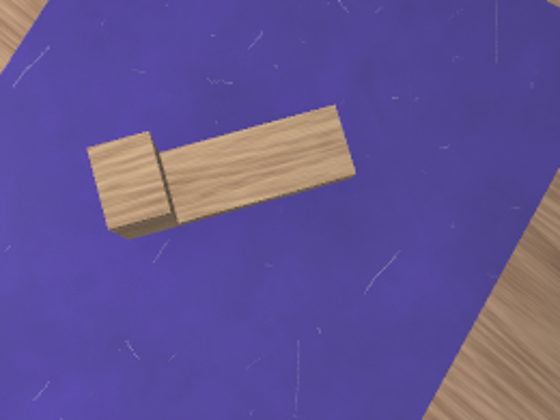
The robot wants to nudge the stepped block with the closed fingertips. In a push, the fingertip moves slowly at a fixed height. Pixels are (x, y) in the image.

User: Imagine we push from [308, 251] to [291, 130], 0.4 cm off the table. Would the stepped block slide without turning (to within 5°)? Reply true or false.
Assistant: false
